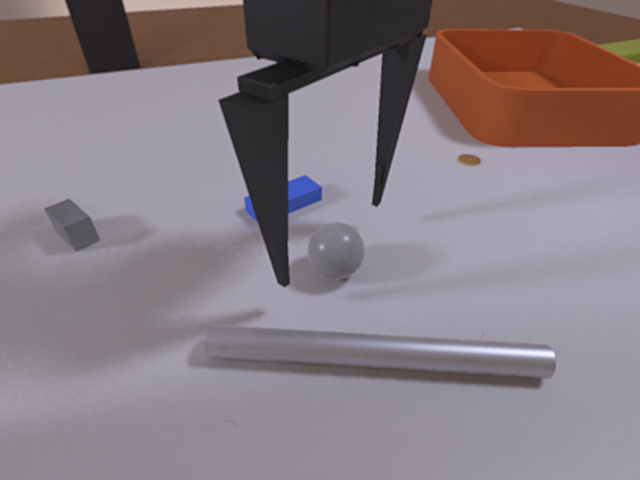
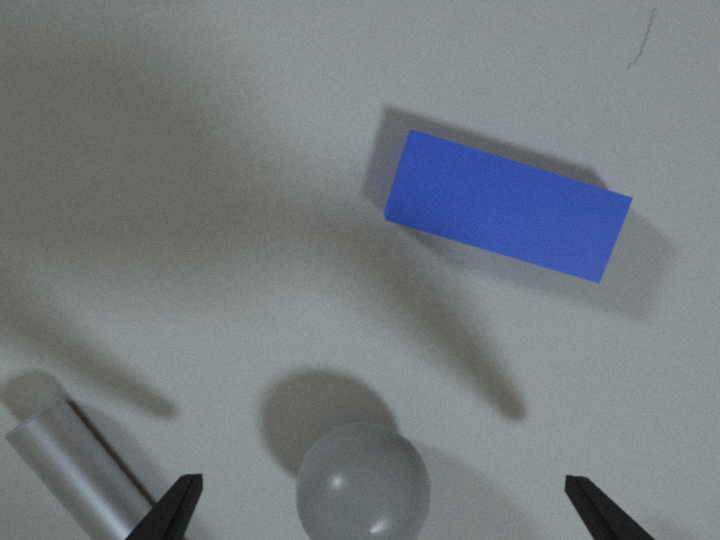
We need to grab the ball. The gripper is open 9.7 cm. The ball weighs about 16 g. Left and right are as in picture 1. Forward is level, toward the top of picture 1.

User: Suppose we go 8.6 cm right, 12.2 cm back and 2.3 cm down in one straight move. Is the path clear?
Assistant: No
